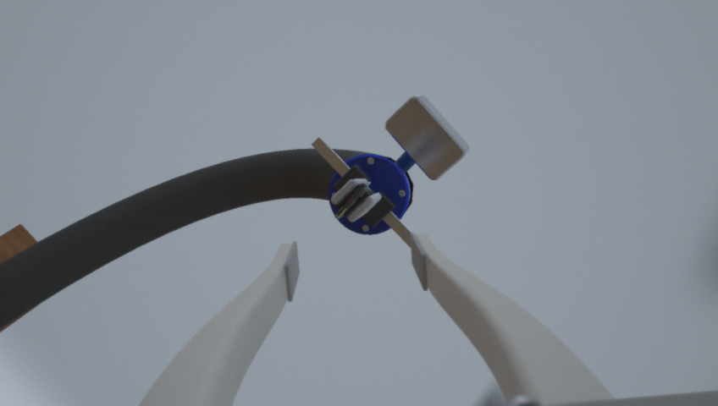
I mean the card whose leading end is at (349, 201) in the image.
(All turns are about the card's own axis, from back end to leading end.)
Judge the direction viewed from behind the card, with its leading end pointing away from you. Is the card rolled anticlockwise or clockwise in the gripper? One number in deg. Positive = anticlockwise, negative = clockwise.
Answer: -6
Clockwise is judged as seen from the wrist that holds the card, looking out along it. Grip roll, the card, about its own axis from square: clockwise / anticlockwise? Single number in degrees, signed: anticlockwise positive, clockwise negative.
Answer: -6
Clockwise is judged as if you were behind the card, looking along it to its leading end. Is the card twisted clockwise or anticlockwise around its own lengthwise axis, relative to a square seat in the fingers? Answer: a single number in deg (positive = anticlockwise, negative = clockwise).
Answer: -6
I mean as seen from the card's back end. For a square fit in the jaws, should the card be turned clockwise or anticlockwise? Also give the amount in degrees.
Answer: 6° anticlockwise
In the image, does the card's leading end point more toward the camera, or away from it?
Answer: toward
